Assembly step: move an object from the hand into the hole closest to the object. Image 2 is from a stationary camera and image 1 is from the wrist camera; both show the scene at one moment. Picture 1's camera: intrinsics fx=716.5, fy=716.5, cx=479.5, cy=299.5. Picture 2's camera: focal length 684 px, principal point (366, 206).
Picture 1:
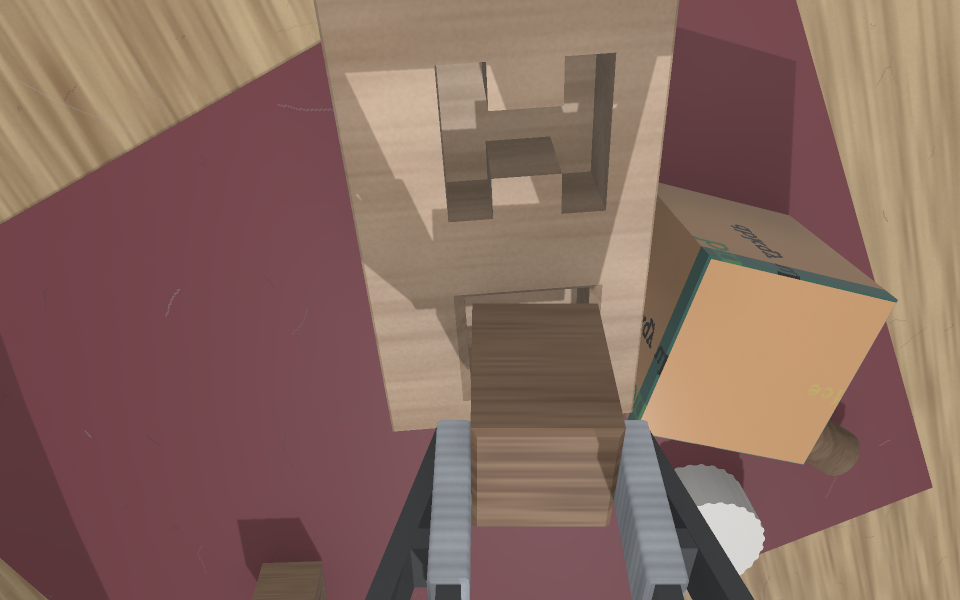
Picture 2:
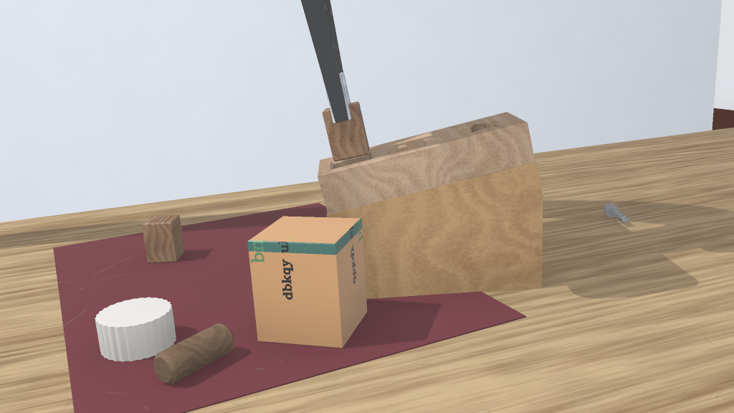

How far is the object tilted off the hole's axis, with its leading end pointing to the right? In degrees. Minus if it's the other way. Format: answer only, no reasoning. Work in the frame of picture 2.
-2
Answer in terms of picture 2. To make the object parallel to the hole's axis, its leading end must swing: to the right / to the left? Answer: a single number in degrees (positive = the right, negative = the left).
2
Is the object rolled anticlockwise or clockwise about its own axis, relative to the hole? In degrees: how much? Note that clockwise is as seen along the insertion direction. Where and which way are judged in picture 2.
clockwise, 3°
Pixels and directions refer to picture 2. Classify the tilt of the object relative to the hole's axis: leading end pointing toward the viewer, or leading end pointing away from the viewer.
toward
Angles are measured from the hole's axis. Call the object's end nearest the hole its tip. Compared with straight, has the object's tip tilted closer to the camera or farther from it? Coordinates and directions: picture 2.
Closer to the camera.
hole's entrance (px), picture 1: (528, 346)
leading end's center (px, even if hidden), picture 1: (532, 348)
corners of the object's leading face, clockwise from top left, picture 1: (477, 304), (591, 304), (582, 388), (477, 388)
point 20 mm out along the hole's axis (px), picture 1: (541, 418)
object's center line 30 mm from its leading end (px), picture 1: (542, 464)
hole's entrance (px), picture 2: (350, 160)
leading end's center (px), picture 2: (352, 155)
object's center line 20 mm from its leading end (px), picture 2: (345, 126)
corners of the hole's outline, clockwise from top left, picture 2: (333, 161), (367, 152), (369, 159), (332, 168)
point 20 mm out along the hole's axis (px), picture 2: (343, 131)
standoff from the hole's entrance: 2.7 mm
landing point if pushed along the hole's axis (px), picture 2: (353, 159)
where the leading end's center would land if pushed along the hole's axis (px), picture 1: (530, 339)
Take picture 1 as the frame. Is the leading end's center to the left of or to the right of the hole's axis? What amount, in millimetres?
right, 0.6 mm
